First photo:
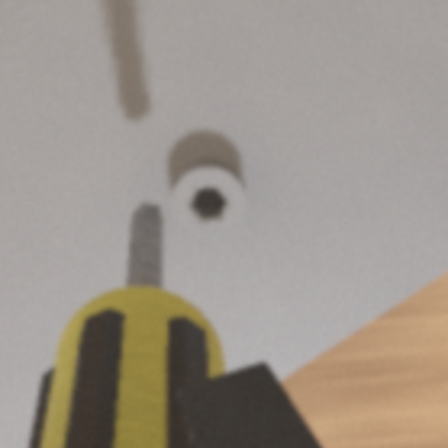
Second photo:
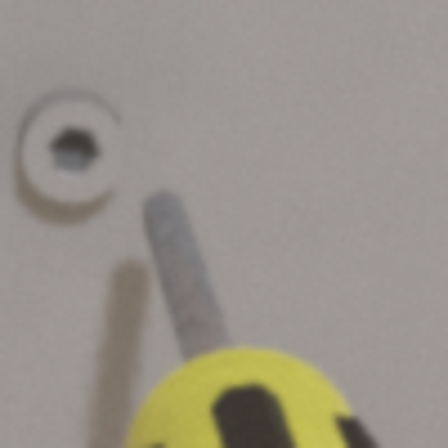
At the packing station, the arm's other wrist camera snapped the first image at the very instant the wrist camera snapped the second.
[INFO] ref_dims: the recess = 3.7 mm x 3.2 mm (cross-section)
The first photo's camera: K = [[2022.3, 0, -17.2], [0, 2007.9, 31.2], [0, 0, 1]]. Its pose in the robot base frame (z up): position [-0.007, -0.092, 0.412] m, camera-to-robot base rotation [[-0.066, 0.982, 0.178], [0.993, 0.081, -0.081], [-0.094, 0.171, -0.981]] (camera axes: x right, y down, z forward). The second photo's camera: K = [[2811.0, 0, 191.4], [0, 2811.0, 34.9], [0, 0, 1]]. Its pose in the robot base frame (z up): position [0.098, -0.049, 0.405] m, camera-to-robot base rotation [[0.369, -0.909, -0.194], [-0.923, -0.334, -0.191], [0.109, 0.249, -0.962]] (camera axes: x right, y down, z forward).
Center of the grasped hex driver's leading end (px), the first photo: (147, 216)
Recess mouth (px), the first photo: (208, 203)
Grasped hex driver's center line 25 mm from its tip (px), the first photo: (144, 289)
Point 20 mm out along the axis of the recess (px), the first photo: (212, 257)
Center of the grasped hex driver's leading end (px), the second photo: (162, 209)
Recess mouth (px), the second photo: (74, 152)
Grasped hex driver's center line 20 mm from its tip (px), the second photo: (192, 304)
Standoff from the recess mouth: 7 mm
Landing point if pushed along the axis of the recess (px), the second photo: (152, 179)
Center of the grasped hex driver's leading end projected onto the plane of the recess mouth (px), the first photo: (148, 198)
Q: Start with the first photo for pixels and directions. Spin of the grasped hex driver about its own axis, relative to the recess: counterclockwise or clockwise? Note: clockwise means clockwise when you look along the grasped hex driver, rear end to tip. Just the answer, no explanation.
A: Clockwise
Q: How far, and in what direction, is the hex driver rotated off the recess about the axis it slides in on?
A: 19 degrees clockwise
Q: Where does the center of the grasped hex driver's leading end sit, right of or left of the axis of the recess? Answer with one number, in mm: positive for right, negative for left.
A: -6
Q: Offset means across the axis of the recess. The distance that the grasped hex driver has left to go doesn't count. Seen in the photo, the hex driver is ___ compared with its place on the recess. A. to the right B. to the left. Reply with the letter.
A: B
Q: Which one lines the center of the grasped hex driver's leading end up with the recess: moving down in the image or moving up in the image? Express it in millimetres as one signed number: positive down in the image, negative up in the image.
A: 0
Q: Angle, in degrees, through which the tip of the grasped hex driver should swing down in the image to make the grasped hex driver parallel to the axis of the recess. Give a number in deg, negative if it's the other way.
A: 0
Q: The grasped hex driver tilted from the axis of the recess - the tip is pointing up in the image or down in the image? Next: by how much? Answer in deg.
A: 0°
